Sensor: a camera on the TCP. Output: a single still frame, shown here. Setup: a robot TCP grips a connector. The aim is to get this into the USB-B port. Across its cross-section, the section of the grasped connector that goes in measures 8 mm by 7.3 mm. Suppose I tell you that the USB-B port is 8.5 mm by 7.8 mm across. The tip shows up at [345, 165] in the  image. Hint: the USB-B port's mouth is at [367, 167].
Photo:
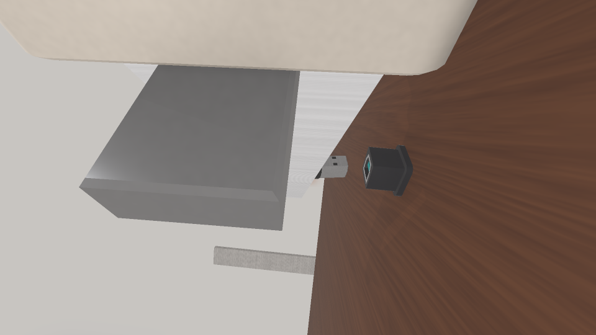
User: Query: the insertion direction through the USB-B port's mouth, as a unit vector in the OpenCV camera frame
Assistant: [1.00, 0.09, -0.03]

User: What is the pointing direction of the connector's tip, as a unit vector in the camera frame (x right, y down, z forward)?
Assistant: [0.99, -0.03, 0.10]

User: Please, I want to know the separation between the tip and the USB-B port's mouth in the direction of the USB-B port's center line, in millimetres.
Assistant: 9.9 mm

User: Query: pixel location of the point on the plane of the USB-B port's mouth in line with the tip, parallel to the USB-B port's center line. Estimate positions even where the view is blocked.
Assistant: [367, 167]

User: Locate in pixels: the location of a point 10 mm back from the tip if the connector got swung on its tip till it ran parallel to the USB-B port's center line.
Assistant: [323, 163]

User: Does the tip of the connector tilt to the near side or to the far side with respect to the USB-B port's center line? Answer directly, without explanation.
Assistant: far side

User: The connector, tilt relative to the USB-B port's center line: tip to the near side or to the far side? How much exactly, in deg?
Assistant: far side, 7.8 degrees

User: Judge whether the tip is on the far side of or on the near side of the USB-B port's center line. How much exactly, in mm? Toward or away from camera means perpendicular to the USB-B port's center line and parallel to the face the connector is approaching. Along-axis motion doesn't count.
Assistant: 0.0 mm

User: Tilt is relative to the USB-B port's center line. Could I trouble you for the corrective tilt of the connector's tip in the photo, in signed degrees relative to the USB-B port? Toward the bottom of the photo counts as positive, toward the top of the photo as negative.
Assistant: +6.8°

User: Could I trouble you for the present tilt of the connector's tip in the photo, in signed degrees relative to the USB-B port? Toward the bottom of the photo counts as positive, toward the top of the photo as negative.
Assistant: -6.8°

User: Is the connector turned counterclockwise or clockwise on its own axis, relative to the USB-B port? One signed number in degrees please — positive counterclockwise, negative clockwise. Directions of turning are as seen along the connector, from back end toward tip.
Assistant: -13.6
